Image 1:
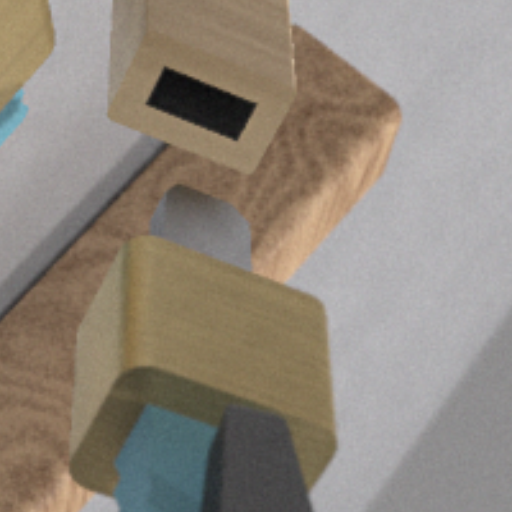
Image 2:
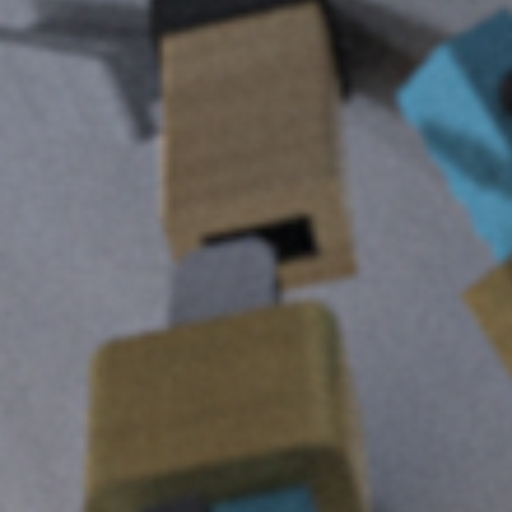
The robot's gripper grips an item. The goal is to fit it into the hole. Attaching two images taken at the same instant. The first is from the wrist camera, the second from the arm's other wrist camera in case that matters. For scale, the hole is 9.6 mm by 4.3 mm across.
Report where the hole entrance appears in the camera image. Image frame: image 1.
[201, 104]
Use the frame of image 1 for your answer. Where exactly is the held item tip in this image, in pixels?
[199, 202]
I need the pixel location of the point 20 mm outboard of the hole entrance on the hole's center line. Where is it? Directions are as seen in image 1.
[203, 224]
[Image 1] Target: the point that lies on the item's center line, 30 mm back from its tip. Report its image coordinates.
[202, 405]
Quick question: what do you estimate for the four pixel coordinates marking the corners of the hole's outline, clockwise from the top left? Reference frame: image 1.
[165, 67], [255, 104], [236, 139], [146, 104]
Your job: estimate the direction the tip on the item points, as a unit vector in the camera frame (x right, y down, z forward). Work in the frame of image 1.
[-0.02, -0.72, 0.70]
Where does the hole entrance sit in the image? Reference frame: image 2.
[261, 246]
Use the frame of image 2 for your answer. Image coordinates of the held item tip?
[224, 255]
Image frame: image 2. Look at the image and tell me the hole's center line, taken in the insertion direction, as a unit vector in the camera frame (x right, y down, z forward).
[-0.02, -0.71, 0.70]
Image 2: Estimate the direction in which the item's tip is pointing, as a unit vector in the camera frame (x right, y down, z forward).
[-0.02, -0.71, 0.71]
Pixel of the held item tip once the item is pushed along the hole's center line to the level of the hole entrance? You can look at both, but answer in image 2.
[222, 202]
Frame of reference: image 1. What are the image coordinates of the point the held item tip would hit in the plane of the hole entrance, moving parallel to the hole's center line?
[199, 155]
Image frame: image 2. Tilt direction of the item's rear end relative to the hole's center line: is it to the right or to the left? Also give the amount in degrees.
0°
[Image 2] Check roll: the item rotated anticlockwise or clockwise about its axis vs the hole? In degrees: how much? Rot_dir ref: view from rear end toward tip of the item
0°
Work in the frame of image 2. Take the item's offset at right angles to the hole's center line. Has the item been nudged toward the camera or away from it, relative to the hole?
Toward it
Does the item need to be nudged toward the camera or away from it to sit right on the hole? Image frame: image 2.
Away from it
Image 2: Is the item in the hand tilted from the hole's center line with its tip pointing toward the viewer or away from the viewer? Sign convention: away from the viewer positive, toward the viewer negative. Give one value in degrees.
0
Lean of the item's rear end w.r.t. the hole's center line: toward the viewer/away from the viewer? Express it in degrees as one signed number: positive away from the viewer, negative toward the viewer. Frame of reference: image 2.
0
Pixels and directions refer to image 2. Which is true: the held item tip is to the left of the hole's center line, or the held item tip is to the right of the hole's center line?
Left
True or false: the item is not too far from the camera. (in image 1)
False
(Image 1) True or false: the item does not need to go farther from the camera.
True
